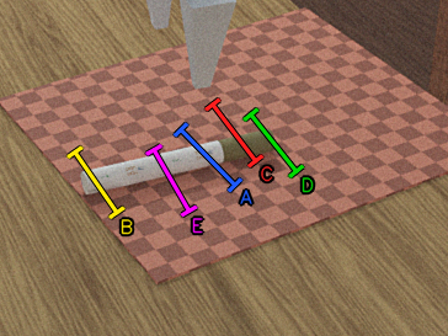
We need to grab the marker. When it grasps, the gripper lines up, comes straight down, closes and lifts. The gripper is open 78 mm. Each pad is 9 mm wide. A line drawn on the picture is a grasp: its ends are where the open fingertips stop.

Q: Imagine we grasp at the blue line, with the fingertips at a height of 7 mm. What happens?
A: It's held firmly, and lifts cleanly.
